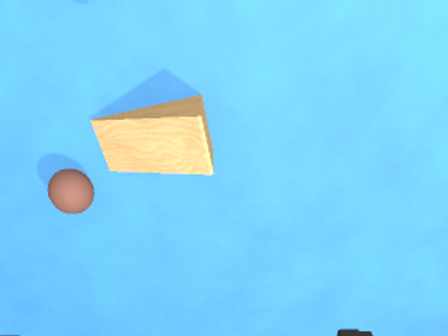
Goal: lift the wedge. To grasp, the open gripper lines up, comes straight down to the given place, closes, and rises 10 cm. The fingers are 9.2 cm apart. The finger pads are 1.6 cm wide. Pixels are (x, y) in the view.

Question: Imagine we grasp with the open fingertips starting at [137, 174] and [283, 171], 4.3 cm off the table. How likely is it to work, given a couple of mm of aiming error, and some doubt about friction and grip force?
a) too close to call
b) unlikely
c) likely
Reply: b
